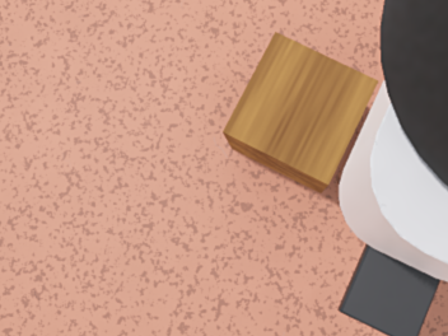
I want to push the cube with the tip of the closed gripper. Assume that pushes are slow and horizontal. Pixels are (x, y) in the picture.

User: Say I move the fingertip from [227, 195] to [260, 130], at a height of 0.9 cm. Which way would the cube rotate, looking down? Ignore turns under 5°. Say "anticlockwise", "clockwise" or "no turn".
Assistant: clockwise
